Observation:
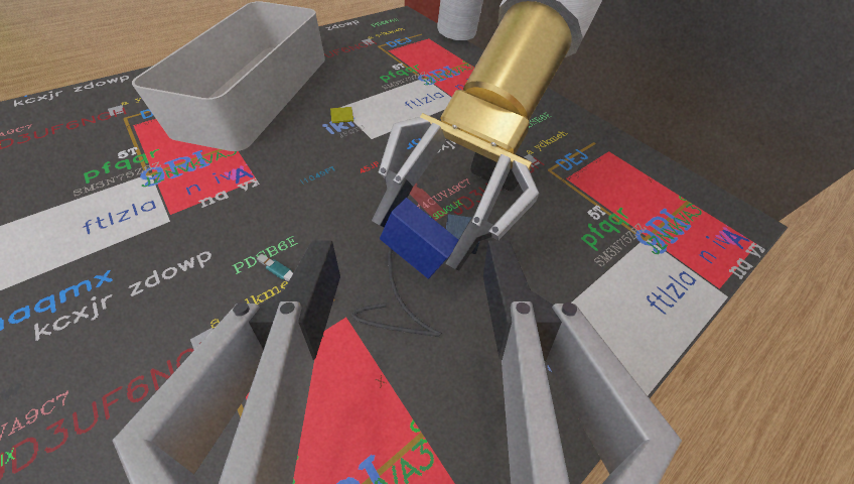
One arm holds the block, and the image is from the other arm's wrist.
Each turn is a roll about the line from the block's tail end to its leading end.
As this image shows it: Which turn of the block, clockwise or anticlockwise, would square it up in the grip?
anticlockwise
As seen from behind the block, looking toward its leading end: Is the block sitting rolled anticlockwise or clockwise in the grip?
anticlockwise
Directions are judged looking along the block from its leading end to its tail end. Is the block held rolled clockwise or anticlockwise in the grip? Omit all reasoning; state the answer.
clockwise
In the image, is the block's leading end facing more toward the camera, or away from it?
toward
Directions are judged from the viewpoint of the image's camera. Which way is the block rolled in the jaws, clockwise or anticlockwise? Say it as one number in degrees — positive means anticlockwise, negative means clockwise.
-15
